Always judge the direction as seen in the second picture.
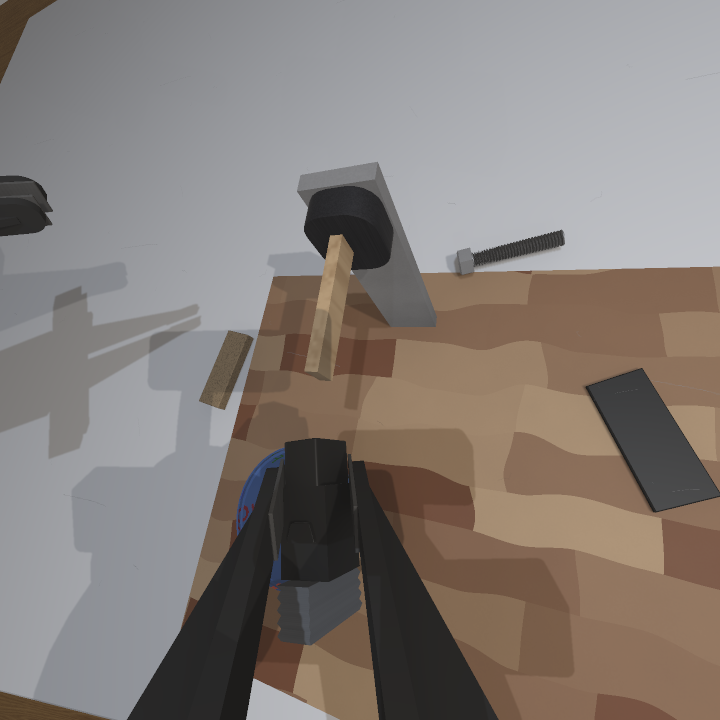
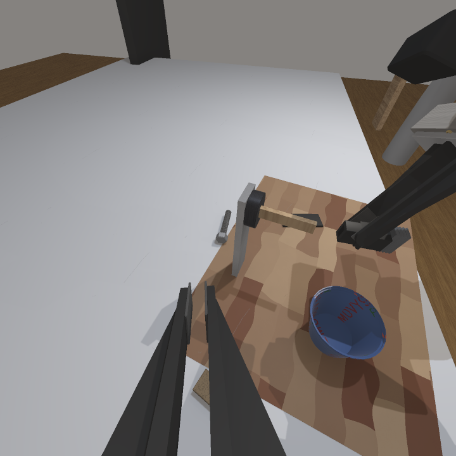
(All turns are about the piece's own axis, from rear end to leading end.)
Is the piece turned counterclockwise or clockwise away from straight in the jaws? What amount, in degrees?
30 degrees clockwise
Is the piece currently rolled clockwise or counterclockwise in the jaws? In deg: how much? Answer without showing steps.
30 degrees clockwise
